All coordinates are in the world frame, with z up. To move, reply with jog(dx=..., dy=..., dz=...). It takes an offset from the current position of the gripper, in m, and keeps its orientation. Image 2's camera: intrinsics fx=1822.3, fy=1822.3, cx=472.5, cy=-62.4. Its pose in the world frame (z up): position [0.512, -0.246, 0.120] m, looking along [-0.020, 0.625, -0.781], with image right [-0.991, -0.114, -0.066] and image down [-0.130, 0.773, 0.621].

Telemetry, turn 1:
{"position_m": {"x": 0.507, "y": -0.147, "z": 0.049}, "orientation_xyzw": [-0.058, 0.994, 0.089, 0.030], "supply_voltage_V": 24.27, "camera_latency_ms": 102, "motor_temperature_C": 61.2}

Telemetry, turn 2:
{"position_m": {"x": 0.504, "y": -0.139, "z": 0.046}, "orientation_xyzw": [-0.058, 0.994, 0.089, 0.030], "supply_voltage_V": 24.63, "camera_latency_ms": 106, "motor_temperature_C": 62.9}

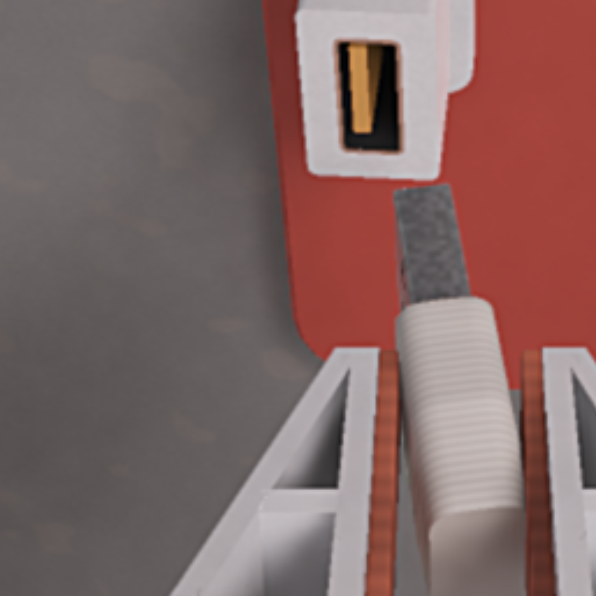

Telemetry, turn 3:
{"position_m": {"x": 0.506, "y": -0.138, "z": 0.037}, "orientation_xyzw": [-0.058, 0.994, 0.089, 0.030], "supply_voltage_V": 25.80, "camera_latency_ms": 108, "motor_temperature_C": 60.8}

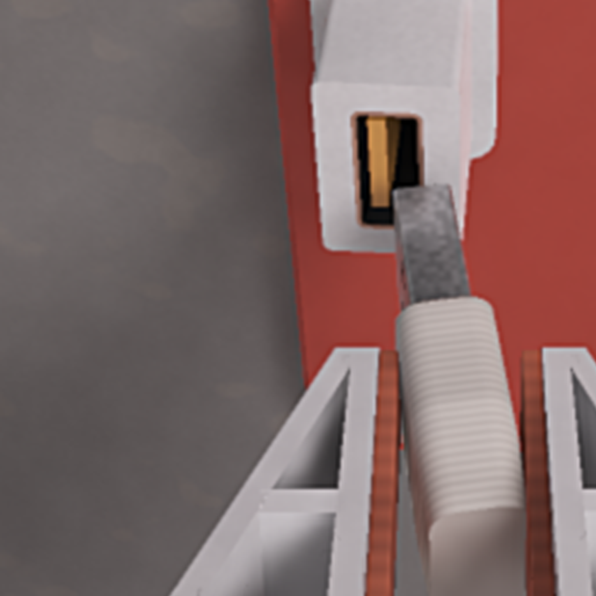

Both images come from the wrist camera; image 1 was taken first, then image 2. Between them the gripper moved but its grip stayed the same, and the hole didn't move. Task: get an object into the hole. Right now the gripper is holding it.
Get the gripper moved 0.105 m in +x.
jog(dx=0.105, dy=0.000, dz=0.000)
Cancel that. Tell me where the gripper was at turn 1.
{"x": 0.507, "y": -0.147, "z": 0.049}
